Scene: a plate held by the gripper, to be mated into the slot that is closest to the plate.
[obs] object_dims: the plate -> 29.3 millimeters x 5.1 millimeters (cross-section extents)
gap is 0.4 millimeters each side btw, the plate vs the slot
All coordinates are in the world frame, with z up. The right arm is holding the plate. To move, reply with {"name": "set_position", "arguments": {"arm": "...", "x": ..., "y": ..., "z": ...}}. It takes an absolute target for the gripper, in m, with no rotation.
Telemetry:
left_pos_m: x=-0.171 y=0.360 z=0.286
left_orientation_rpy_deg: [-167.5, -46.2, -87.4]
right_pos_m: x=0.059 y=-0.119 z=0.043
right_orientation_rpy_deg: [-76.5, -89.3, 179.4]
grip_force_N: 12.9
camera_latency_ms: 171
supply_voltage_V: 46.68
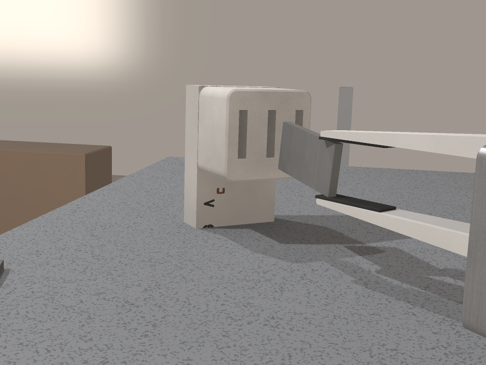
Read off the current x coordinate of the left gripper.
-0.171 m
